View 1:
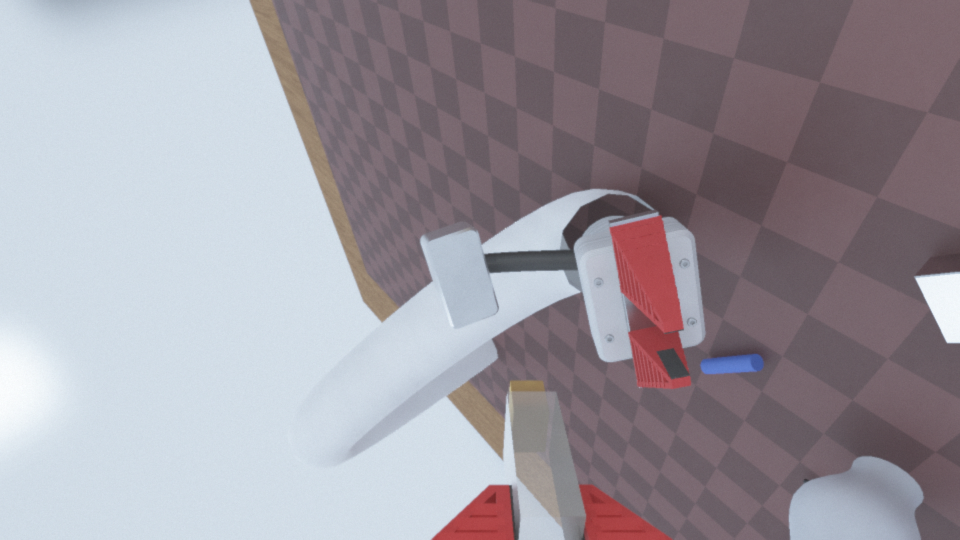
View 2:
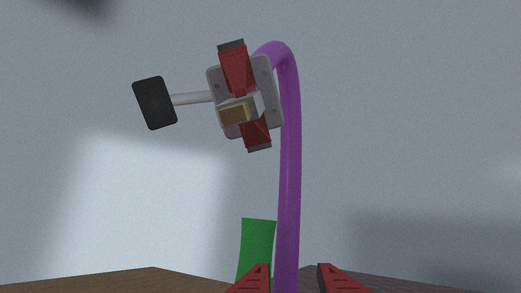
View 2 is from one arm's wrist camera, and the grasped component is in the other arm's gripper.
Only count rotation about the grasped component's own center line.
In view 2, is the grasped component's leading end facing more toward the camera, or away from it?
toward

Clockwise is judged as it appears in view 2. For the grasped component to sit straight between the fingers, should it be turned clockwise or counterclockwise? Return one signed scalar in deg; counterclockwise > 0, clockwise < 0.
-1

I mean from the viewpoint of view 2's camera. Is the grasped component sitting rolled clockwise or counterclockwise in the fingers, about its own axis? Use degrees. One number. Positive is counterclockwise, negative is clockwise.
1
